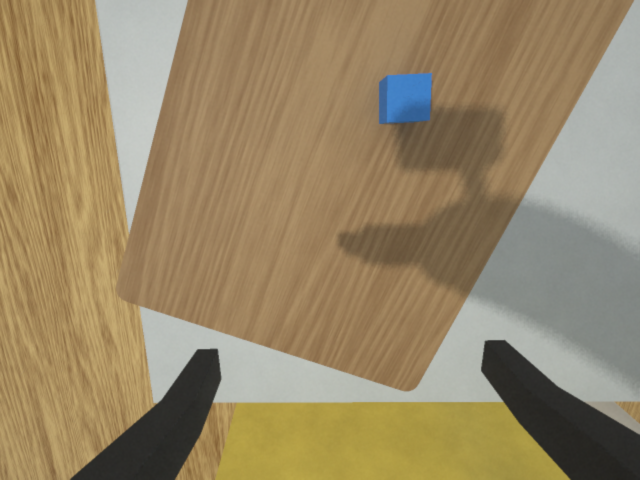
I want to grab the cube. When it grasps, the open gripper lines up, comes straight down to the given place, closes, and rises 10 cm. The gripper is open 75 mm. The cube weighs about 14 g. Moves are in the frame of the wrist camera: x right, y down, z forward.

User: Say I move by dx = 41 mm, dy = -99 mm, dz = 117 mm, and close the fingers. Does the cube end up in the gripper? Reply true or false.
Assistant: false

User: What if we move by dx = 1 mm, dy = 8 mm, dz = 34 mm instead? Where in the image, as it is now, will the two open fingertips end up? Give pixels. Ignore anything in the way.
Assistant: [247, 352] and [442, 346]

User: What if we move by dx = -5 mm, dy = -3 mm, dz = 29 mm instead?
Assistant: [228, 326] and [431, 320]

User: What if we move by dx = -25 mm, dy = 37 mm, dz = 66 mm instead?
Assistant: [208, 392] and [365, 386]

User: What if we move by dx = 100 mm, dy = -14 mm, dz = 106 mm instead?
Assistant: [440, 276] and [566, 272]

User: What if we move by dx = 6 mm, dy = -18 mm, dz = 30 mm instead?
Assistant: [260, 285] and [461, 279]

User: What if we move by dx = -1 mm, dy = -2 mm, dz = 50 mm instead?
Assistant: [251, 316] and [425, 311]

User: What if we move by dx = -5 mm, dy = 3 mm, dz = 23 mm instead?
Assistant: [223, 347] and [436, 341]
